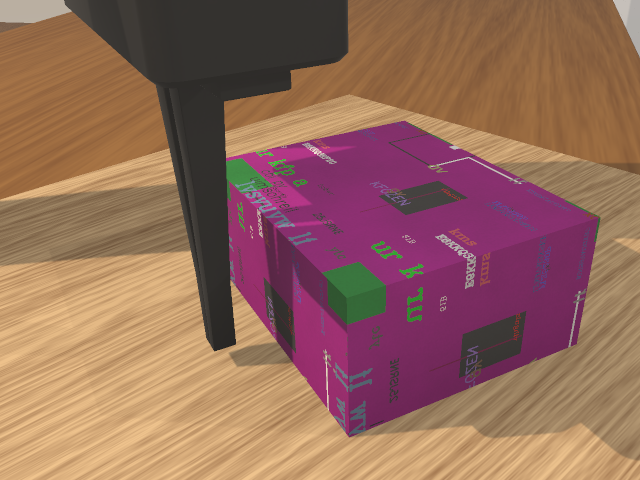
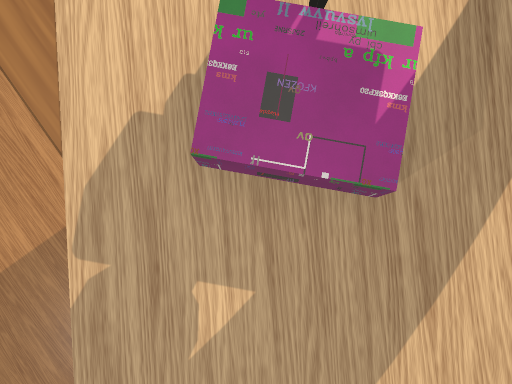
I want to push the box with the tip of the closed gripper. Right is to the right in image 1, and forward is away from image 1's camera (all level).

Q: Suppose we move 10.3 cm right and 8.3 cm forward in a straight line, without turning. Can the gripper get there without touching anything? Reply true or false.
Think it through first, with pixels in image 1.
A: Path of the gripper's tip: [221, 341] to [443, 235]
Height above the table: 0.9 cm to 0.9 cm
After 1.9 cm, a finger hits the box at [261, 212].
Answer: false
